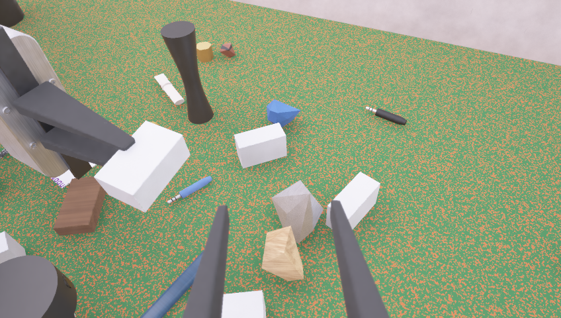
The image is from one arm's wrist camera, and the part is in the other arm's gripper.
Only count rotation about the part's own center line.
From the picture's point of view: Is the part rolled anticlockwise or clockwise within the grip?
Anticlockwise

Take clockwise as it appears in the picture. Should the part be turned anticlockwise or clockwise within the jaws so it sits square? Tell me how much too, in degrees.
6 deg clockwise

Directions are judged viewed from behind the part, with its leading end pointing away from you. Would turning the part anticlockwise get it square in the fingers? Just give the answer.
Yes

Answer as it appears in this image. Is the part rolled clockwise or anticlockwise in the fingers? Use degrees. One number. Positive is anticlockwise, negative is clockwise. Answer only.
6
